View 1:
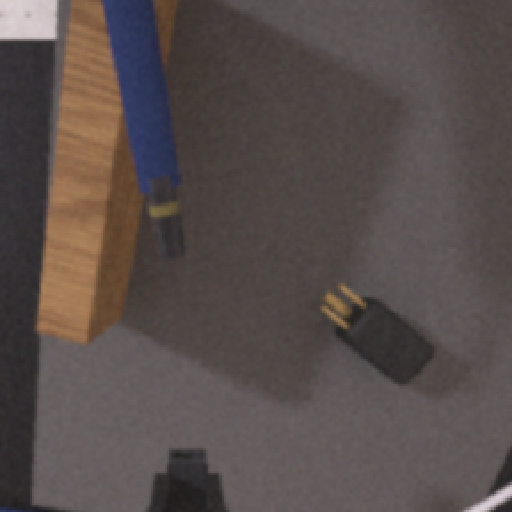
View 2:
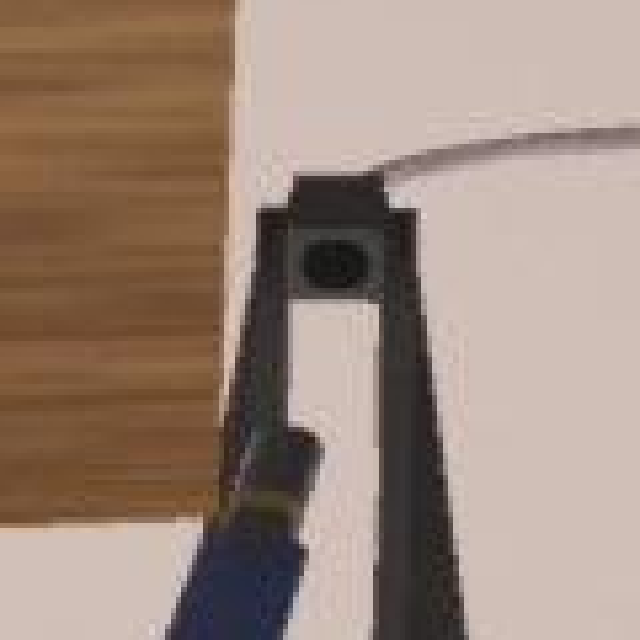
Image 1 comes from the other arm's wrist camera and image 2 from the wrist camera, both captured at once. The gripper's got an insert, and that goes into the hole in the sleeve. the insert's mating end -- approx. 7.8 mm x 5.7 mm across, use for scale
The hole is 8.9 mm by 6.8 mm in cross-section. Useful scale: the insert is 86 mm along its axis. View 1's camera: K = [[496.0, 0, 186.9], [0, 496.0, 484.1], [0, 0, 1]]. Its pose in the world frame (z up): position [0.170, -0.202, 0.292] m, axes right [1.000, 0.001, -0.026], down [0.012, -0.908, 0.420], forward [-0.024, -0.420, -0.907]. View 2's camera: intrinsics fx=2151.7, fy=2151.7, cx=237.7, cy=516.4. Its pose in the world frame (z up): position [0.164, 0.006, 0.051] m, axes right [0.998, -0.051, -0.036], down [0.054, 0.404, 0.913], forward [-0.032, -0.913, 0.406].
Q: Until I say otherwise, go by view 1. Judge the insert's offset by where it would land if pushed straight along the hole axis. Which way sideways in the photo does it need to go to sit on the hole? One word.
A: right
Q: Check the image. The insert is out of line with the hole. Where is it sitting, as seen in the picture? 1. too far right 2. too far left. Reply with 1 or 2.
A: 2
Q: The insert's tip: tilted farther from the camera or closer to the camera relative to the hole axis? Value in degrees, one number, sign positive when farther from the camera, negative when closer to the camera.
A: +14
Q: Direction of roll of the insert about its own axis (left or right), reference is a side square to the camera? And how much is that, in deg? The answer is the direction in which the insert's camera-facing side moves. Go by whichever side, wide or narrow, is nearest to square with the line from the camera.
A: Unclear from this view: probably between 32 deg left and 7 deg right. A closer look or another angle would help.
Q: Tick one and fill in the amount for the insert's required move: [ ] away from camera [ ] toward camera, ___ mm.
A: Toward camera, 1 mm
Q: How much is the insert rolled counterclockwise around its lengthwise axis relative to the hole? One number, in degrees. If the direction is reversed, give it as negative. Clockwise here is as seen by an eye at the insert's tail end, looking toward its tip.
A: +5
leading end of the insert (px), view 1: (172, 256)
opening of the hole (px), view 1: (187, 454)
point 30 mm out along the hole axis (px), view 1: (187, 366)
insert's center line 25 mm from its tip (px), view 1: (154, 154)
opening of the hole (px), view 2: (335, 265)
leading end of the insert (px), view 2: (288, 445)
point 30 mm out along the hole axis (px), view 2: (332, 348)
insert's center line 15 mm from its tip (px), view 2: (258, 535)
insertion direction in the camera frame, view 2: [0.05, -0.43, 0.90]
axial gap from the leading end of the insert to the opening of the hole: 61 mm
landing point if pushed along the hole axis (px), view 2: (303, 256)
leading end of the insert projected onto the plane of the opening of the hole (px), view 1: (174, 452)
